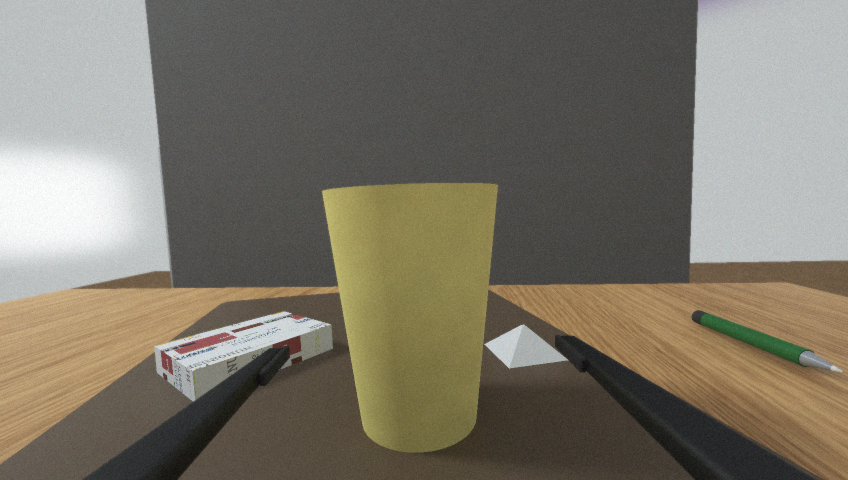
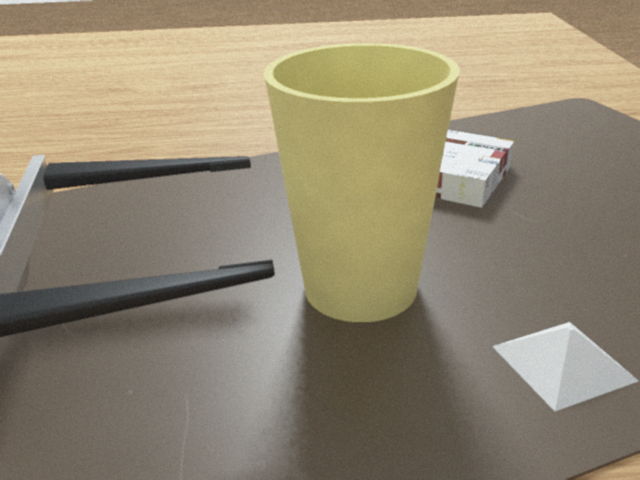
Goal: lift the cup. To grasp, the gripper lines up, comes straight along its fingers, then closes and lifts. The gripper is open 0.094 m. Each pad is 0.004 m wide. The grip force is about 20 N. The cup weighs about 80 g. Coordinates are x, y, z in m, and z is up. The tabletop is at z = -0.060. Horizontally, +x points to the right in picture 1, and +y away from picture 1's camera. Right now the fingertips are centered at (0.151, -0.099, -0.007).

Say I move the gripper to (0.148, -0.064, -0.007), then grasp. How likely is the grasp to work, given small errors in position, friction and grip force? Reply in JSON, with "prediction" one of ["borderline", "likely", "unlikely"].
{"prediction": "likely"}
